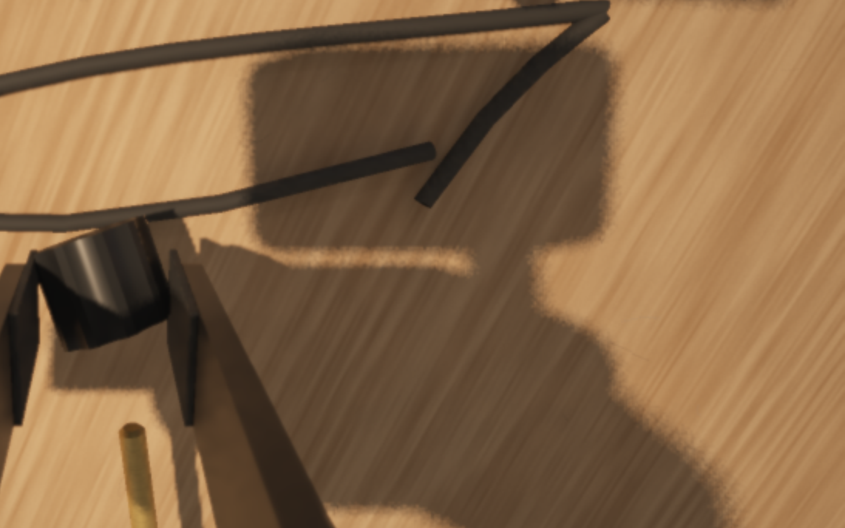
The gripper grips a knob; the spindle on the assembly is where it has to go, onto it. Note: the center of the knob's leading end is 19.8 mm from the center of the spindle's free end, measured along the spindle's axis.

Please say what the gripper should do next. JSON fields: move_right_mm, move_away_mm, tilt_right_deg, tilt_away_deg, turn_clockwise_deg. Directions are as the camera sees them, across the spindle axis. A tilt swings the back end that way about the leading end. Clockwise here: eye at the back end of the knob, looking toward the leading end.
{"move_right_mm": -0.1, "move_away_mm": -4.3, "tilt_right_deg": 12, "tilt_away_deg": -9, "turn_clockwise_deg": 0}
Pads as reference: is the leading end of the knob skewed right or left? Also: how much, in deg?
19 degrees right
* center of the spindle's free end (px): (131,426)
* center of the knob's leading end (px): (118,327)
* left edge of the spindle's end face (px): (122,427)
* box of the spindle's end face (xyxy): [122, 422, 140, 431]
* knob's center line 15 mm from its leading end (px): (94,258)
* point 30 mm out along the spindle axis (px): (112,286)
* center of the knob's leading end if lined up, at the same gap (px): (119,335)
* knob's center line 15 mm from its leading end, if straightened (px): (109,256)
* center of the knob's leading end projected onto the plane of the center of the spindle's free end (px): (130,416)
